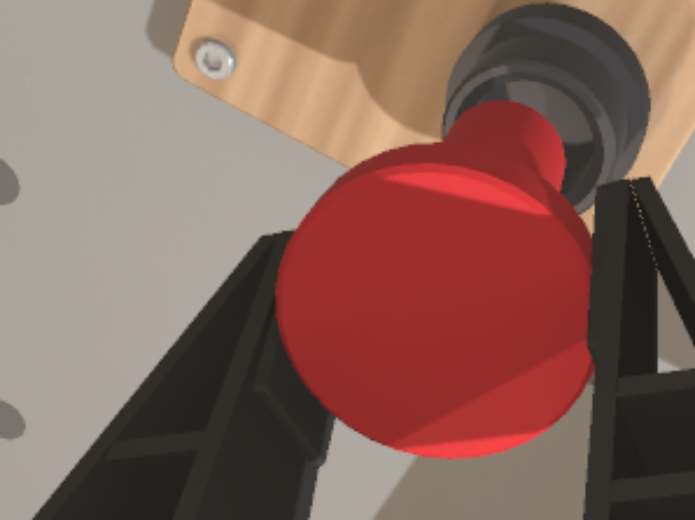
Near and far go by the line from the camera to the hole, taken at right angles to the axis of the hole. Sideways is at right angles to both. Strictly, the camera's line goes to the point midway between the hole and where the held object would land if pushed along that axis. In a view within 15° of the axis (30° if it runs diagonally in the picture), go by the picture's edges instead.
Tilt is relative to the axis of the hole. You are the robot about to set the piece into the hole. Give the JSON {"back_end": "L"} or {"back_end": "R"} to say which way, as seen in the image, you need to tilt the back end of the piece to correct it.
{"back_end": "L"}
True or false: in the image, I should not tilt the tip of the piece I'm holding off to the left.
True
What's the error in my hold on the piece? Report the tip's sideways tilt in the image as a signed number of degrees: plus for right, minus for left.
-2.8°
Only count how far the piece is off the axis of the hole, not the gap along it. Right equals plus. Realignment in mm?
1.5 mm
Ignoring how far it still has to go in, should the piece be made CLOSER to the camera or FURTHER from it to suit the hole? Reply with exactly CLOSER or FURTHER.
FURTHER
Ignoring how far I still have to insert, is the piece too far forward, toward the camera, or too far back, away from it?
It's too far forward.
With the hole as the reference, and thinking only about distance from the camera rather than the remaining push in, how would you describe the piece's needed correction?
Further from the camera
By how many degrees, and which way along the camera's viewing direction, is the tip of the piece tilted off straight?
8.6° away from the camera
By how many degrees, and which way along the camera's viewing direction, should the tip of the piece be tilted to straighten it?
8.6° toward the camera
